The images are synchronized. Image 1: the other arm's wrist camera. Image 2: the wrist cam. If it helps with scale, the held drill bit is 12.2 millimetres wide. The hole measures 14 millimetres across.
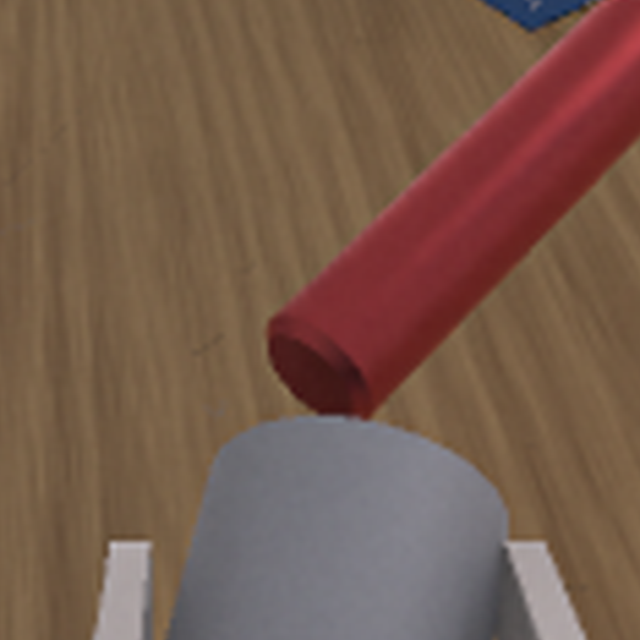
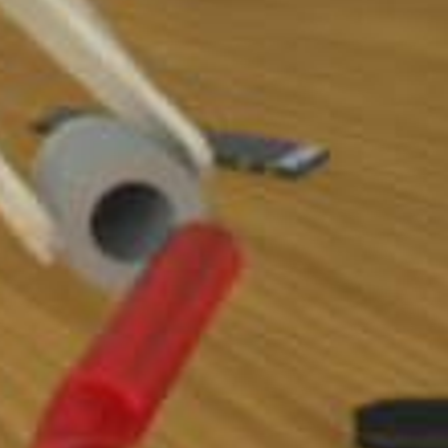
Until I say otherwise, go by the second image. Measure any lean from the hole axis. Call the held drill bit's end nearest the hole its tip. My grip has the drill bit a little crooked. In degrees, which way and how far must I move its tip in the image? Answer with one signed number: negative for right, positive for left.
27°

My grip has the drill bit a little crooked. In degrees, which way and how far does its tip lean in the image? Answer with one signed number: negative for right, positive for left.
-27°

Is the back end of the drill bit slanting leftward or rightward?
It slants leftward.

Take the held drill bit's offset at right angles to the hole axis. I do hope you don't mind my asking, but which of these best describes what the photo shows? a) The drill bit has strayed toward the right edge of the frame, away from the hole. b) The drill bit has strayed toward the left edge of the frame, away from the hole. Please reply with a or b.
a

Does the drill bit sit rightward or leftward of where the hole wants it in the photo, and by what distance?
Rightward, 8.0 mm

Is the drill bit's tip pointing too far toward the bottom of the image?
No

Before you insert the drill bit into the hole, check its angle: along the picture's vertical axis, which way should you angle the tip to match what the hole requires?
Down

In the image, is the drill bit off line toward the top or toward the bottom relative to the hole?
Toward the bottom
